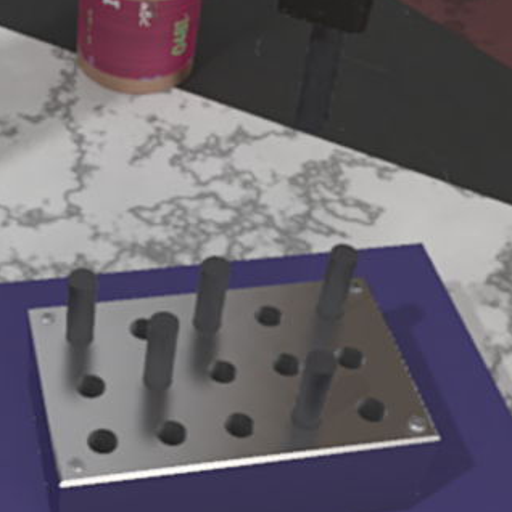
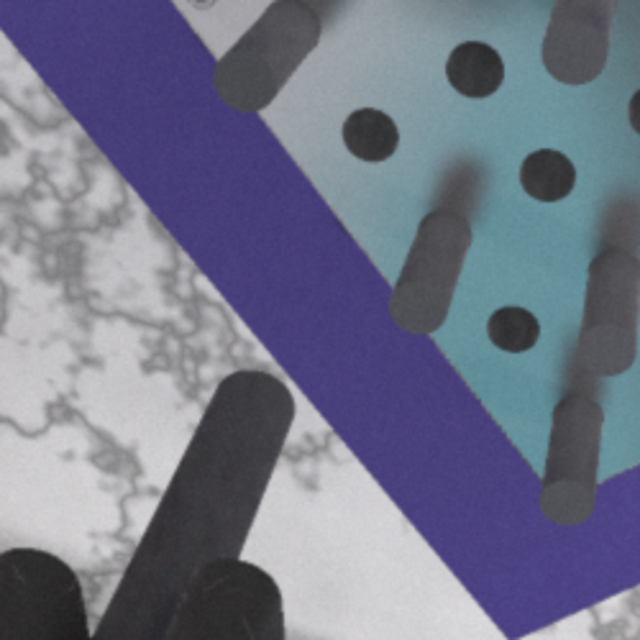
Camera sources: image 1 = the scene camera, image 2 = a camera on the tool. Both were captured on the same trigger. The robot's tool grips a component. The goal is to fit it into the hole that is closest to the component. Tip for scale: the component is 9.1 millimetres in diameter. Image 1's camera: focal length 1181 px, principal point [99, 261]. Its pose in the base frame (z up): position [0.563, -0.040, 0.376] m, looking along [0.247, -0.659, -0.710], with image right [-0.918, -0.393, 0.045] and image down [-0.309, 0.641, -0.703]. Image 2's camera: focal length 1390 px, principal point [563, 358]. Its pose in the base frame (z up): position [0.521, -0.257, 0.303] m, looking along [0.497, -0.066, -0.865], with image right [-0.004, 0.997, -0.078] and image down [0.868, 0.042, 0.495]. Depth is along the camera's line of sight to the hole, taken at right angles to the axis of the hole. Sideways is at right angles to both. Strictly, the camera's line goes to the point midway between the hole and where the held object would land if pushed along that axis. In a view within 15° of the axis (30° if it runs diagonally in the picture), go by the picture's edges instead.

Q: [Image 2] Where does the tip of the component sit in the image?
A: [254, 404]
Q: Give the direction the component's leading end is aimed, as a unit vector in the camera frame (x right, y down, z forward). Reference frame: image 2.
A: [0.04, -0.50, 0.87]
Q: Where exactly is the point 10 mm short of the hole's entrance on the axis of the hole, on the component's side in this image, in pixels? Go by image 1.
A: [273, 295]
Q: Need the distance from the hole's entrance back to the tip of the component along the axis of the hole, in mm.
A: 84 mm
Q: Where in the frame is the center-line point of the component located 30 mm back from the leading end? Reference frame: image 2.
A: [177, 577]
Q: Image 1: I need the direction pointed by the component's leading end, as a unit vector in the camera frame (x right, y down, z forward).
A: [-0.03, 0.68, 0.73]
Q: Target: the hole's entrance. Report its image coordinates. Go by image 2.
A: [370, 135]
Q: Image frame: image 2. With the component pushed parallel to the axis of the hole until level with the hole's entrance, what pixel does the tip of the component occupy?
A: [393, 134]
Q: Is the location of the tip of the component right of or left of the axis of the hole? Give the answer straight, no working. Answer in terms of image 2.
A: Right
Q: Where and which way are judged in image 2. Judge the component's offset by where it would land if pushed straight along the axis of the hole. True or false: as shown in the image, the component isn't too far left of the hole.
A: True
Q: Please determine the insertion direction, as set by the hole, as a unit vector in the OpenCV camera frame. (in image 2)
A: [0.08, -0.49, 0.87]
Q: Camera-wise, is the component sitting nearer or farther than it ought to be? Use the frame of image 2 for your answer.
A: nearer
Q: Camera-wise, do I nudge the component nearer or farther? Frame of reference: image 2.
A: farther
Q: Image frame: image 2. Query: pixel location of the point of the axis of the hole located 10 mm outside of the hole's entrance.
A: [357, 158]
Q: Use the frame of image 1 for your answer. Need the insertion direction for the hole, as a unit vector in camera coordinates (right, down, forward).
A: [-0.05, 0.70, 0.71]
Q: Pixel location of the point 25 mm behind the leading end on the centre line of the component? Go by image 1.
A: [325, 48]
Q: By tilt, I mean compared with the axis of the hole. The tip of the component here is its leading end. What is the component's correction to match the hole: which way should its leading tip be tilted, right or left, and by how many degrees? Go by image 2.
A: Right, 2 degrees
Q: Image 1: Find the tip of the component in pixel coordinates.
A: [309, 122]
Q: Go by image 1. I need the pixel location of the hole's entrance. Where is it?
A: [268, 316]
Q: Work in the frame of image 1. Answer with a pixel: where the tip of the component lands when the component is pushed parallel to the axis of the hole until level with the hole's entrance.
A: [265, 324]
